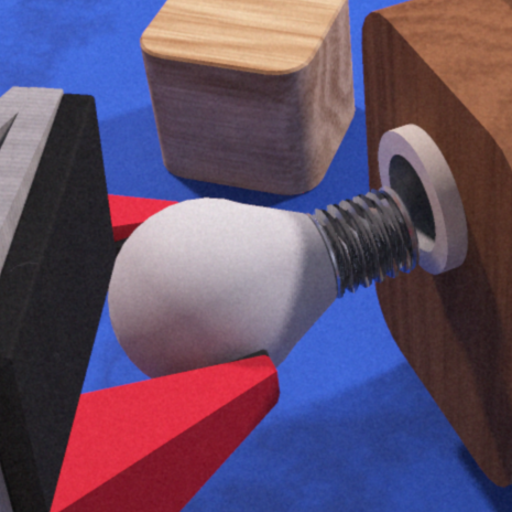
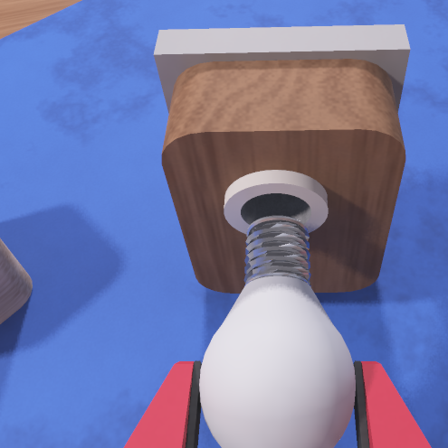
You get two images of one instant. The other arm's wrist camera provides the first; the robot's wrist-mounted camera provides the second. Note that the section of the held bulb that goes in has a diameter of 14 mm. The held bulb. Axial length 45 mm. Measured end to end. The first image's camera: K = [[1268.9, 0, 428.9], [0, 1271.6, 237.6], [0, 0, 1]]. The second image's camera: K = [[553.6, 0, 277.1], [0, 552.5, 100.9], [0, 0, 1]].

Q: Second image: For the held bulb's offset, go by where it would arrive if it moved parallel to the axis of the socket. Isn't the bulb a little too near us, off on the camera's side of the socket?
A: No
